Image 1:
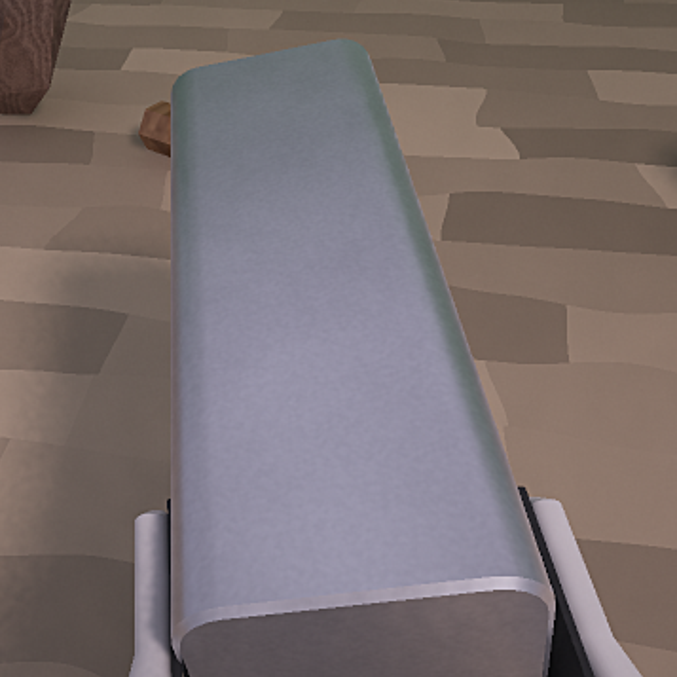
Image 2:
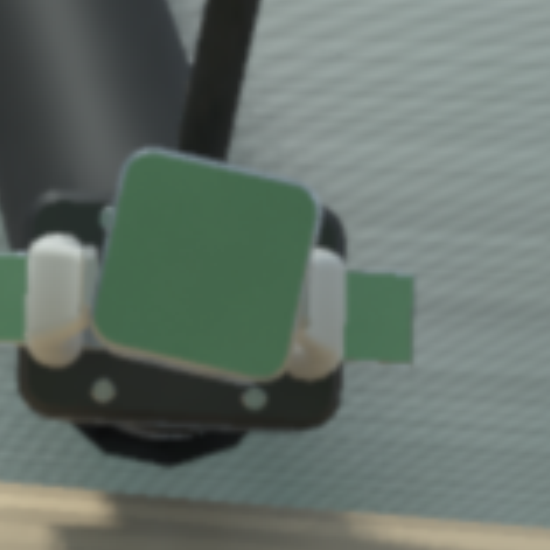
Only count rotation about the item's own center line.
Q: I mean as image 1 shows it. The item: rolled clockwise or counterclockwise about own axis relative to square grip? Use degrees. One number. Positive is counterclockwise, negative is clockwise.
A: +10

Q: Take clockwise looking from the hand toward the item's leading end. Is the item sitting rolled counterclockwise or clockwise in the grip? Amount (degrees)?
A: counterclockwise, 10°

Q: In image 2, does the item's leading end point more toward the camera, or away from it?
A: toward

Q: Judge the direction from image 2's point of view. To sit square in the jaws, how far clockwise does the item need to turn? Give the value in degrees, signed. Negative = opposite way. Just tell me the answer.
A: -10
